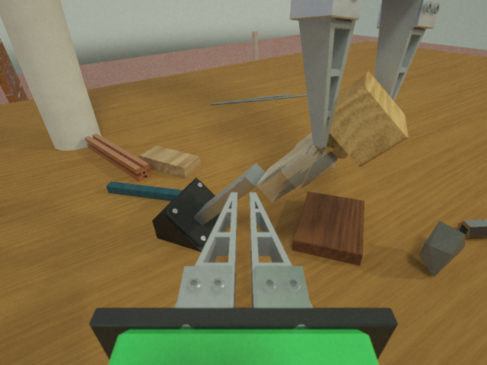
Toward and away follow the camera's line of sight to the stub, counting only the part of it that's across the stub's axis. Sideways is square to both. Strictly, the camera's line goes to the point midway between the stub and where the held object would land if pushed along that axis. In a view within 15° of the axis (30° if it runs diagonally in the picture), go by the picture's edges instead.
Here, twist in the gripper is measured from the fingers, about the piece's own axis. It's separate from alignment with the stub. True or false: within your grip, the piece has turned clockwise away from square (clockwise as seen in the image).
False

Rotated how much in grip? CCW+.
+27°

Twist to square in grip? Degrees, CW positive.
+27°

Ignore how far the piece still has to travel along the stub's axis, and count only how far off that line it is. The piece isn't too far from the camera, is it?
Yes, it is.

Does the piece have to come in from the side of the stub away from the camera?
Yes

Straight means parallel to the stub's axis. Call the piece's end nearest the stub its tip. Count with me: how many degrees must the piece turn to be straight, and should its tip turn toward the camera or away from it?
3 degrees, away from the camera.

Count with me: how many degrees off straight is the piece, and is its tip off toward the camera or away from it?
3 degrees, toward the camera.

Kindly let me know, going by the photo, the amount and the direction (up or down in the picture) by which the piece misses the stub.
Down, 11.0 mm

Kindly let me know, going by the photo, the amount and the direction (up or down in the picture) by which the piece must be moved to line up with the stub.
Up, 11.0 mm
